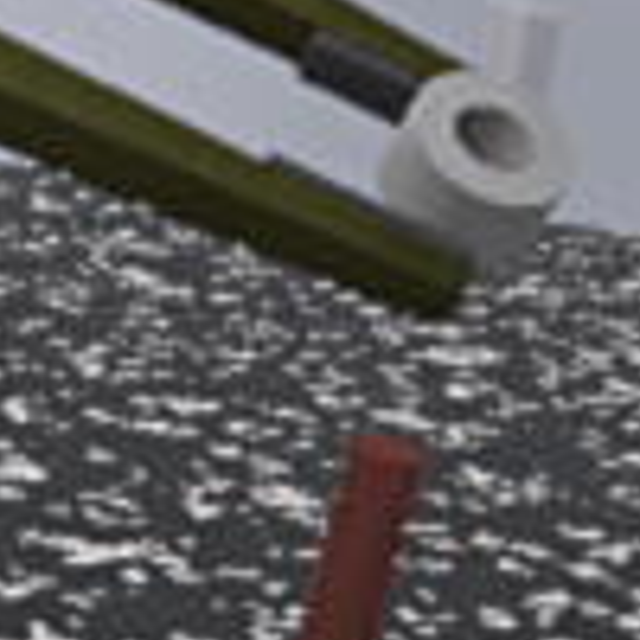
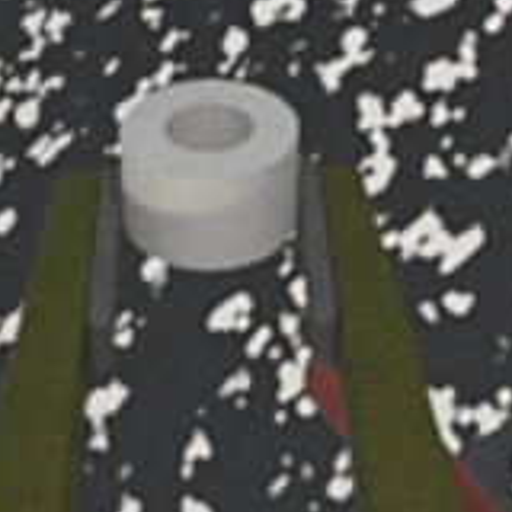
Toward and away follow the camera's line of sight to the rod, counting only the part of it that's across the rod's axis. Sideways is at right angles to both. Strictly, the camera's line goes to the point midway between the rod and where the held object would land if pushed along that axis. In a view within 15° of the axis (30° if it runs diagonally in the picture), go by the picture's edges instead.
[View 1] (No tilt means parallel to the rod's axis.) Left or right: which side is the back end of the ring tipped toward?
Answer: Right

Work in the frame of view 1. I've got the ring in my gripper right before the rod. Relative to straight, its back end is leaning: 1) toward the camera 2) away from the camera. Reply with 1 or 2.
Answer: 1

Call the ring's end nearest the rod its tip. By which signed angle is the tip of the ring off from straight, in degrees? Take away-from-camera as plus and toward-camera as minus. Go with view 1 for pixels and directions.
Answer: +30°

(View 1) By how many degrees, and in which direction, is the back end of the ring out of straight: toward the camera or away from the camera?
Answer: 30°, toward the camera
